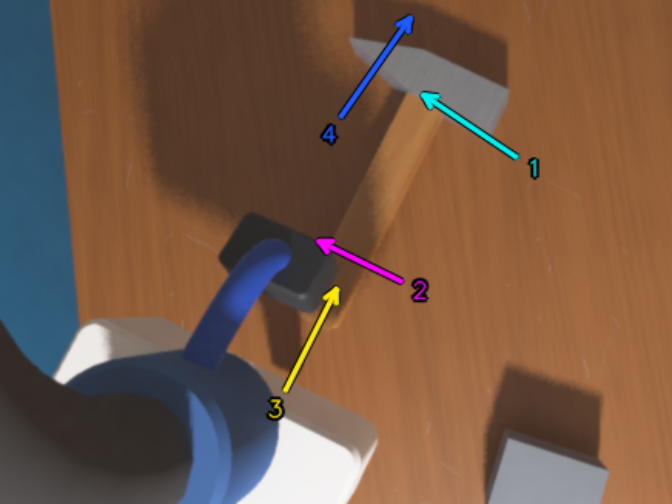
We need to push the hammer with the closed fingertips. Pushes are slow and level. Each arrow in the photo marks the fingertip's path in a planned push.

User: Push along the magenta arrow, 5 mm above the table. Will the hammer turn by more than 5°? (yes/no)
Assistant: yes
